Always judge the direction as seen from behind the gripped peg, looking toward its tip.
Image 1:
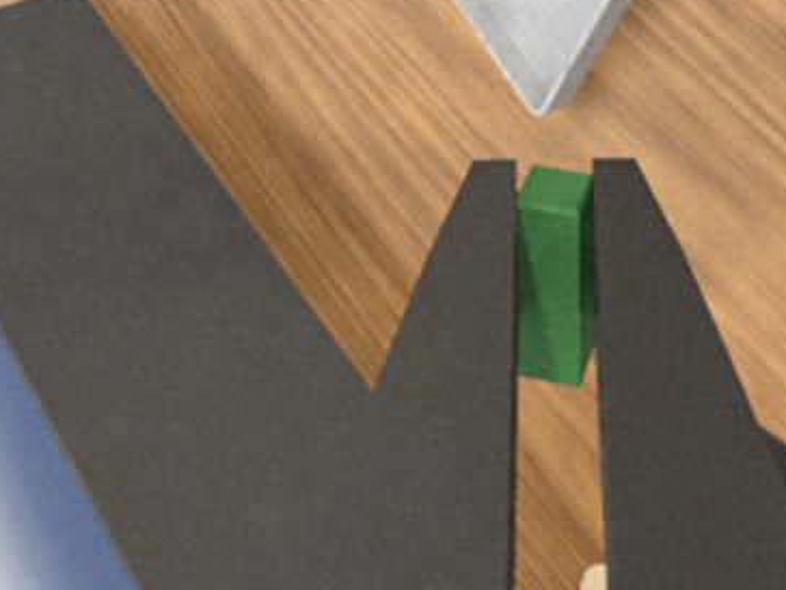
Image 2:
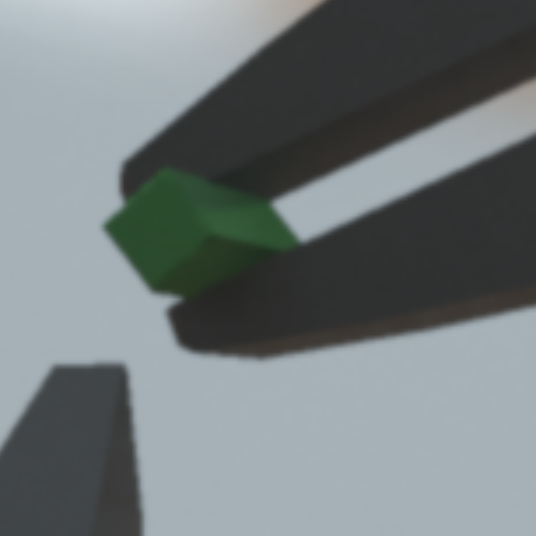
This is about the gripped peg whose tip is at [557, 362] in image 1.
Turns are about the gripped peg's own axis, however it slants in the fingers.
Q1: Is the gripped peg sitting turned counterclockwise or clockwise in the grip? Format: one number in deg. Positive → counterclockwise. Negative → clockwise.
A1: -17
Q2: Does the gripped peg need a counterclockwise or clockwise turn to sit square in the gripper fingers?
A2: counterclockwise
